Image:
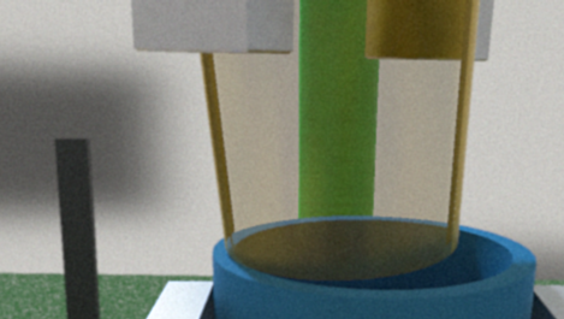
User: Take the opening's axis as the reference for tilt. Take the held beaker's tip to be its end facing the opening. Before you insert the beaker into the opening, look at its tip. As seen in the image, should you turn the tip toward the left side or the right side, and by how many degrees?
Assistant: The left side, 2 degrees
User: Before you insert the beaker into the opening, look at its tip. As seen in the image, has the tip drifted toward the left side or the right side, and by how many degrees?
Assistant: The right side, 2 degrees
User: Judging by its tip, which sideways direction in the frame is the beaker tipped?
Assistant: Right
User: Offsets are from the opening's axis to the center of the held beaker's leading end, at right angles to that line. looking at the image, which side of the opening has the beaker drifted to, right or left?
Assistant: left
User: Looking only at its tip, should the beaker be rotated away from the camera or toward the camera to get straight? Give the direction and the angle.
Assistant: Toward the camera, 5°
